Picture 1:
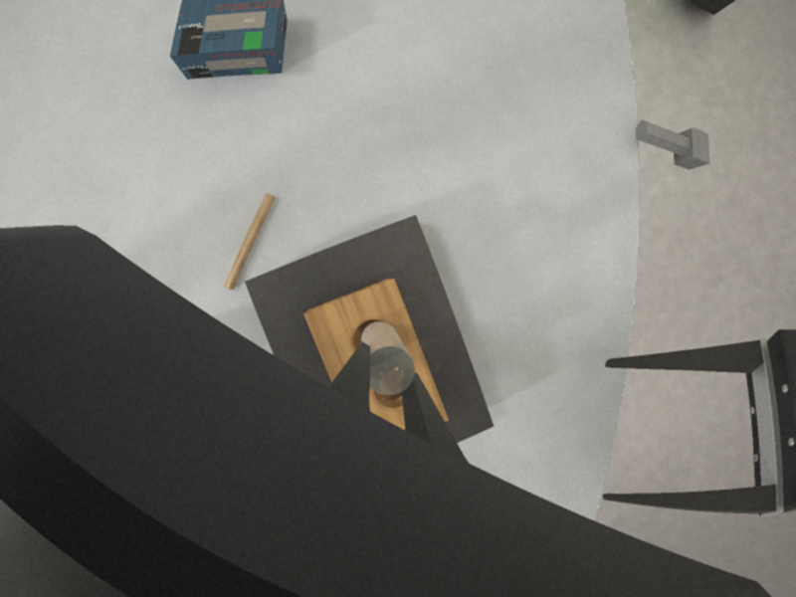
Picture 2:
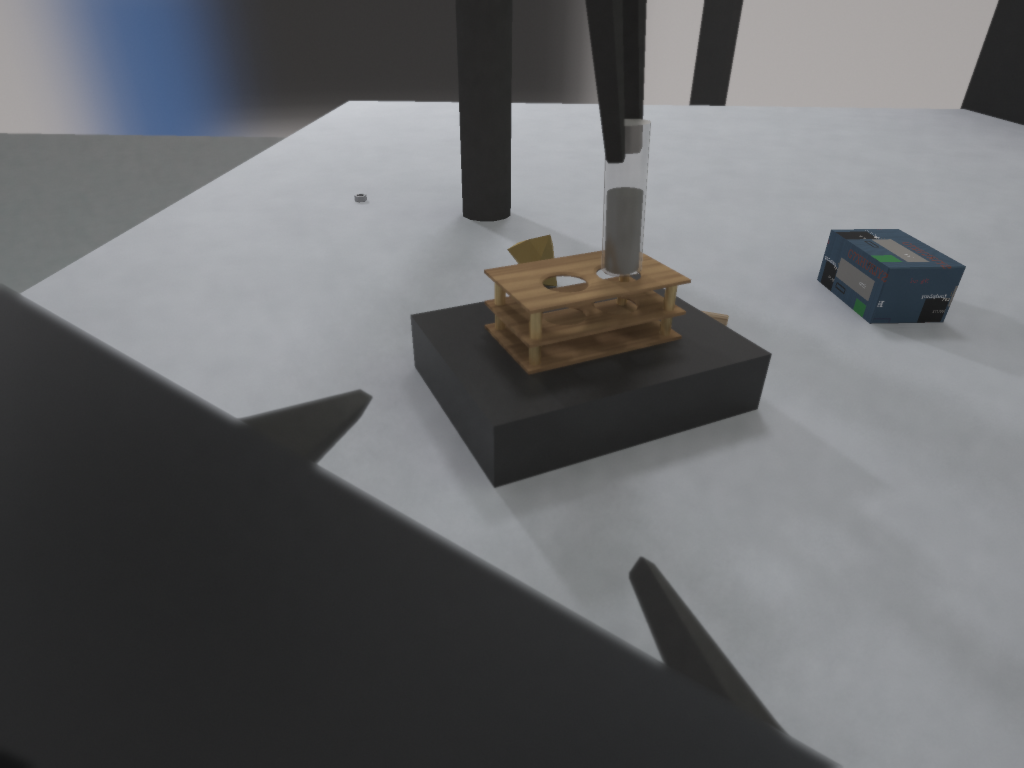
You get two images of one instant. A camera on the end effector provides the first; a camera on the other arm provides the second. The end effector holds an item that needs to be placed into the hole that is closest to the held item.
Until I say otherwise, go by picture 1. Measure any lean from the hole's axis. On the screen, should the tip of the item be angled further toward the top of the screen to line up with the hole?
No

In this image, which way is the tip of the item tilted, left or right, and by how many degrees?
Right, 2 degrees

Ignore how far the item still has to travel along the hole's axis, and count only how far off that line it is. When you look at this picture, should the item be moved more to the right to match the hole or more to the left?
left

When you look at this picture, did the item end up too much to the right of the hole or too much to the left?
right
